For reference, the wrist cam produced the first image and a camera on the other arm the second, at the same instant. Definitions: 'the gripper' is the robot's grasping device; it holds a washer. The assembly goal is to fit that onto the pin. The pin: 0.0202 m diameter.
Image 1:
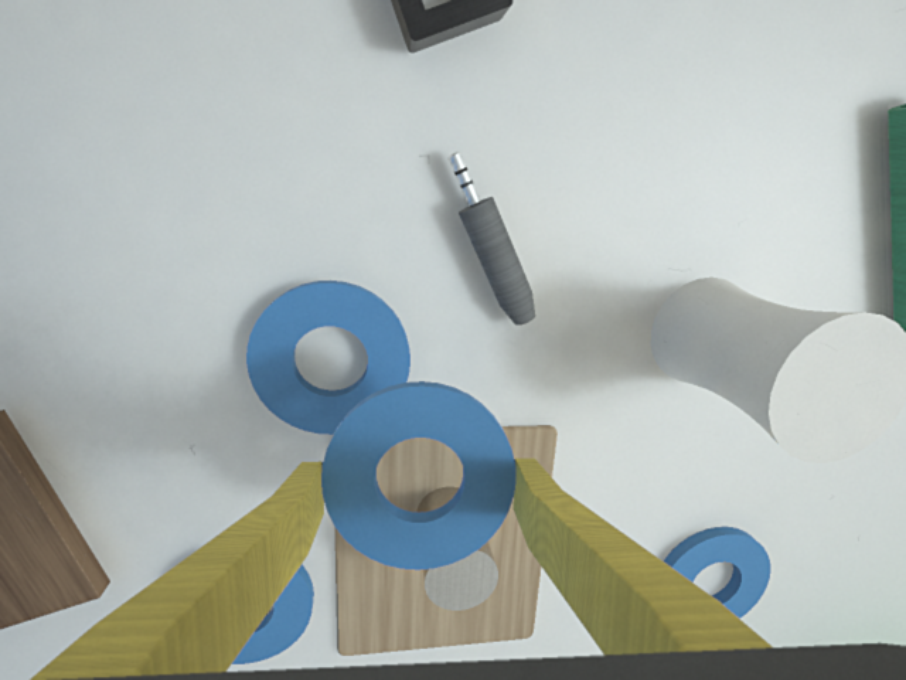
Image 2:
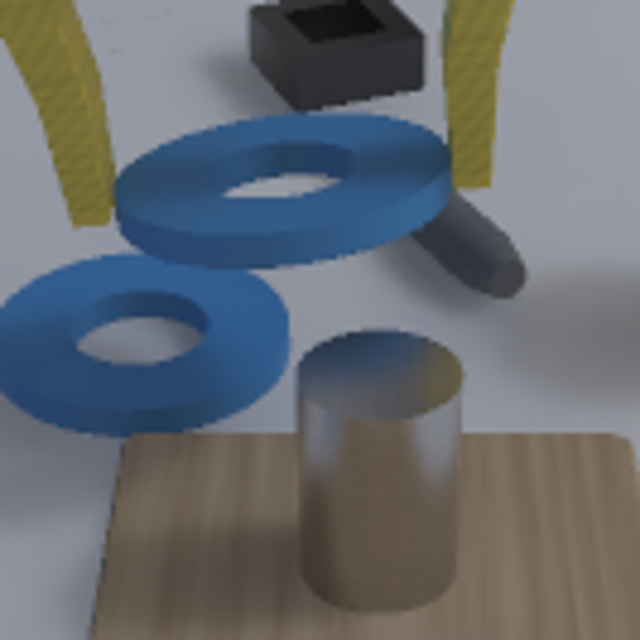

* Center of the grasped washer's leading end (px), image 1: (420, 472)
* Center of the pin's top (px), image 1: (461, 580)
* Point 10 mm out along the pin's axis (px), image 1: (468, 610)
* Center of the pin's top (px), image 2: (379, 374)
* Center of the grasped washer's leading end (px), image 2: (284, 203)
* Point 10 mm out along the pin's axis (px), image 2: (379, 302)
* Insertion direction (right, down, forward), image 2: [0.04, 0.80, 0.59]
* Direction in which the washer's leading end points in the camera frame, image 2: [0.12, 0.87, 0.48]
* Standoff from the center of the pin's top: 3.6 mm
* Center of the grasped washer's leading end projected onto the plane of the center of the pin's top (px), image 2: (284, 227)
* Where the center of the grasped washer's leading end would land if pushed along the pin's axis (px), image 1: (418, 464)
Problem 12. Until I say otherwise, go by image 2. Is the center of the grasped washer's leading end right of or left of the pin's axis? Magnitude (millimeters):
Left, 11.7 mm
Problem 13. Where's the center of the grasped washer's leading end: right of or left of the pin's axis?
Left
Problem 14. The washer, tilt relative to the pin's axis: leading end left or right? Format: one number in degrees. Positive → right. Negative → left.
+5
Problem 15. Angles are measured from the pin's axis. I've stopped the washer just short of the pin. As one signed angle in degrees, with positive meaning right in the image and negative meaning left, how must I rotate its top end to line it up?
5°
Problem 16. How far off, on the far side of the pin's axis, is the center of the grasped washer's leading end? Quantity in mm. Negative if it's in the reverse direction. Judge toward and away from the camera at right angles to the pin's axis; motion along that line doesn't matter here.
+36.2
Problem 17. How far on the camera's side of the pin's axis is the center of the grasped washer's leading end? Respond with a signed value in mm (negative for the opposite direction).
-36.2
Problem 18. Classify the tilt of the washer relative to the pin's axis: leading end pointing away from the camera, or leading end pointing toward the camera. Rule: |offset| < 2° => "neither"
Toward
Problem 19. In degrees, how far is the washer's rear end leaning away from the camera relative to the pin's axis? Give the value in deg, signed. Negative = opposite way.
+8
